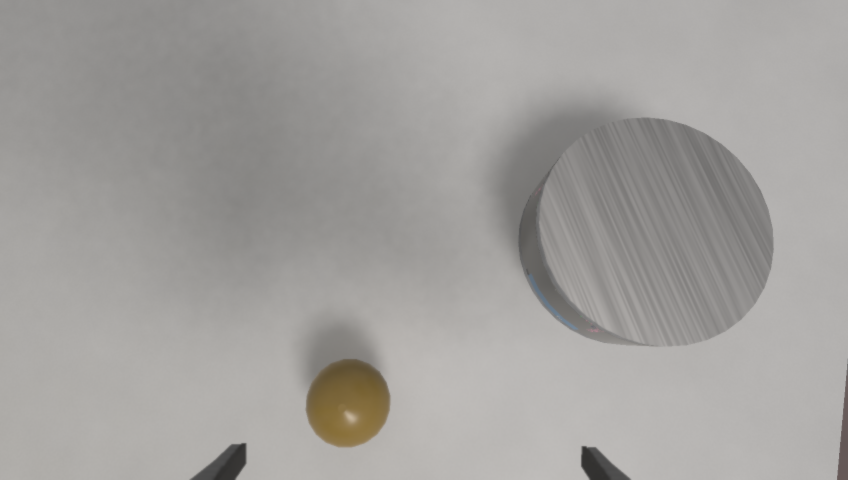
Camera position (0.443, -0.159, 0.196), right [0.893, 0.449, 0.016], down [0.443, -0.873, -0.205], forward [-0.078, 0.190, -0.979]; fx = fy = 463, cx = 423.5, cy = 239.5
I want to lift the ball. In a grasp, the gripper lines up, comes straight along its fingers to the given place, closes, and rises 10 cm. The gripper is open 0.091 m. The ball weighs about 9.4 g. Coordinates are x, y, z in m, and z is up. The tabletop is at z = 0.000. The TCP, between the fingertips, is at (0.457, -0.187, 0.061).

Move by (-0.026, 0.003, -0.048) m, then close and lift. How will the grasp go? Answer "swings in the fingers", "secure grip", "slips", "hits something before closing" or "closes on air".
secure grip

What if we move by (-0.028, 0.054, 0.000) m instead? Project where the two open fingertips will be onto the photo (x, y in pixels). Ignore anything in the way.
(261, 233) and (564, 237)
